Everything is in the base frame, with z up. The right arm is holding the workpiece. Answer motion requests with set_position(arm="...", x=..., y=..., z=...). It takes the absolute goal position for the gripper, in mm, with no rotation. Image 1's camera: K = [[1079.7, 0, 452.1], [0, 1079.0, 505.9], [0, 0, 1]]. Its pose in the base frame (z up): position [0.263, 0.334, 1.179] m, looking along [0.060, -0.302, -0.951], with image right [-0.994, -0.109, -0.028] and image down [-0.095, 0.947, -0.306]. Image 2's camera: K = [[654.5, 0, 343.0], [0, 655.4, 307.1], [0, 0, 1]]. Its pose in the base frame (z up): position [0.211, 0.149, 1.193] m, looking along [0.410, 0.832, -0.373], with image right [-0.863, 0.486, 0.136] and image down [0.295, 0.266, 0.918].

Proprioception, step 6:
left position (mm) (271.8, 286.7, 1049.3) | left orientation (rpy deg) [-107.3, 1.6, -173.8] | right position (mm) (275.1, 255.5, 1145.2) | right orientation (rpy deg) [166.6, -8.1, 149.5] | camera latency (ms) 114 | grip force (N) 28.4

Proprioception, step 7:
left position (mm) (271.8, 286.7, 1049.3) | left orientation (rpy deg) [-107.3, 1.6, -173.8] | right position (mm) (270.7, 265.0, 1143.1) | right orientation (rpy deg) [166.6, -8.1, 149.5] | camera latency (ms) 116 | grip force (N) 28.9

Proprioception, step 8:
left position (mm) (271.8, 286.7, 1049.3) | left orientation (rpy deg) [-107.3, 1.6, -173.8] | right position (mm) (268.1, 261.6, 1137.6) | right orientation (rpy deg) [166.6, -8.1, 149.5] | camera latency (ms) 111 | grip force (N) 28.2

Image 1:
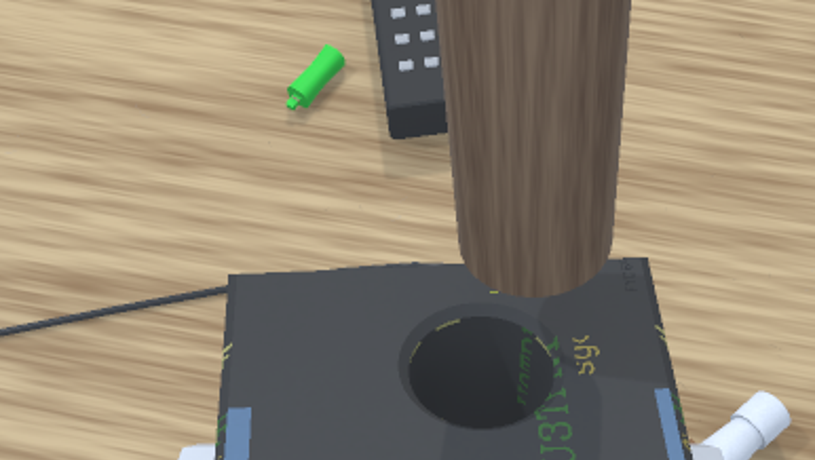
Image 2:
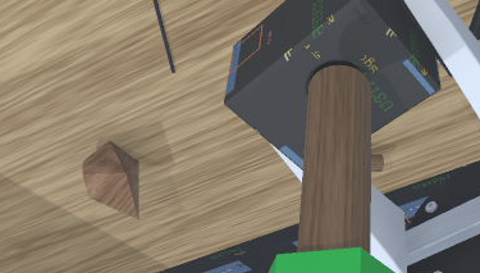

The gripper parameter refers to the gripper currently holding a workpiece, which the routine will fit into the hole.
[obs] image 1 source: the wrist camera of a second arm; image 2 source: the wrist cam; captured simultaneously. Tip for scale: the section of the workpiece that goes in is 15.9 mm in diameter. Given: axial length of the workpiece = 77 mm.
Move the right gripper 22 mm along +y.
set_position(arm="right", x=268.1, y=283.6, z=1137.6)
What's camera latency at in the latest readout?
111 ms
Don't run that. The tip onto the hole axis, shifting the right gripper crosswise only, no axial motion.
set_position(arm="right", x=272.7, y=268.3, z=1139.5)
